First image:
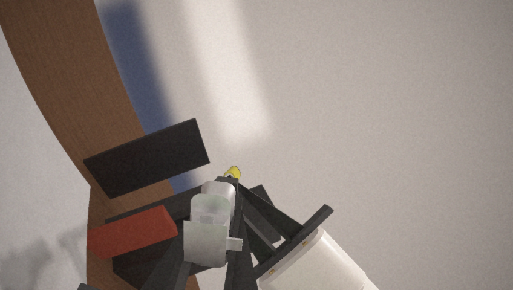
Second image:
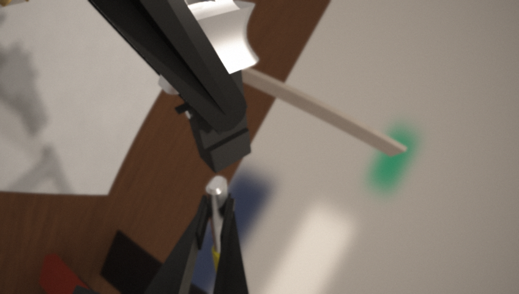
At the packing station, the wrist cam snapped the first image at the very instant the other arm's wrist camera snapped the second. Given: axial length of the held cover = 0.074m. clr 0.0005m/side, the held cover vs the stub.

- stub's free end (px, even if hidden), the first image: (223,190)
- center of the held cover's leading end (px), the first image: (226,191)
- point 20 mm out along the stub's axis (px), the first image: (220,195)
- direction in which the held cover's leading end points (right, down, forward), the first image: [0.02, -0.13, 0.99]
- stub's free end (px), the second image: (216,182)
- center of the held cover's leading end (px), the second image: (225,154)
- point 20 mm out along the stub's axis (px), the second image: (214,152)
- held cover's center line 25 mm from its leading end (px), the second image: (216,109)
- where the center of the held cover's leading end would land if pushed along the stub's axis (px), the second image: (226,185)
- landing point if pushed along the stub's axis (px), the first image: (229,186)
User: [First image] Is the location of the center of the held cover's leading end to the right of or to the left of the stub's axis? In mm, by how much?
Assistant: 4.7 mm right
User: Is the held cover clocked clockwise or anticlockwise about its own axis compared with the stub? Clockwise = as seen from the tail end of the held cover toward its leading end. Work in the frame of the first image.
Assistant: clockwise
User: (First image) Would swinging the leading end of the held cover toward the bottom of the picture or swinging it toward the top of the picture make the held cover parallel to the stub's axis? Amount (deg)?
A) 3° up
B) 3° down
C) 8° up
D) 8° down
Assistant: D
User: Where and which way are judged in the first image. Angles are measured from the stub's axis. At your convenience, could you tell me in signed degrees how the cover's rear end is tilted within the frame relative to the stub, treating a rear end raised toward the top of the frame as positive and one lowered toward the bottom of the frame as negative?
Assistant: -8°
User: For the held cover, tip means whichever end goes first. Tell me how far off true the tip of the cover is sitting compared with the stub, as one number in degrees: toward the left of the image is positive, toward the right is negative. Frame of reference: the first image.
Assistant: -2°
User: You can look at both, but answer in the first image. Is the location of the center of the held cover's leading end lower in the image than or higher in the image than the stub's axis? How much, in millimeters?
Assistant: 2.9 mm higher
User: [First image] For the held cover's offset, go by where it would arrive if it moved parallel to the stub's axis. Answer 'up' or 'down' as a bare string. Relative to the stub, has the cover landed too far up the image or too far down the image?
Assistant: up
